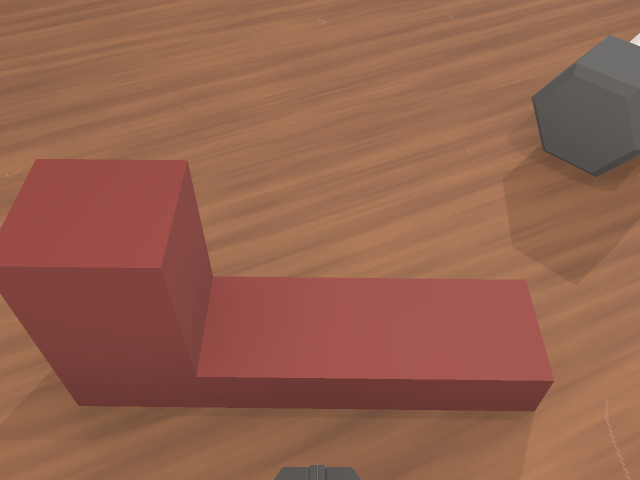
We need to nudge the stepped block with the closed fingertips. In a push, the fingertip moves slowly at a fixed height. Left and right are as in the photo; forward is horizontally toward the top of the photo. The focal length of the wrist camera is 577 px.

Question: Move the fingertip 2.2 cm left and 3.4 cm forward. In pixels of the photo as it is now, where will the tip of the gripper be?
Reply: [238, 354]

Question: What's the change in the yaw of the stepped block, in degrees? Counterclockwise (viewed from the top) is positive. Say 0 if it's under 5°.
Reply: 0

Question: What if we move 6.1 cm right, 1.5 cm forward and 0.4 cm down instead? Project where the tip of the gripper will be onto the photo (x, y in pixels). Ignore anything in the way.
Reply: [544, 425]

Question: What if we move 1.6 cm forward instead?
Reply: [317, 416]

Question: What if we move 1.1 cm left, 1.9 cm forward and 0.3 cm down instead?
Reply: [276, 411]
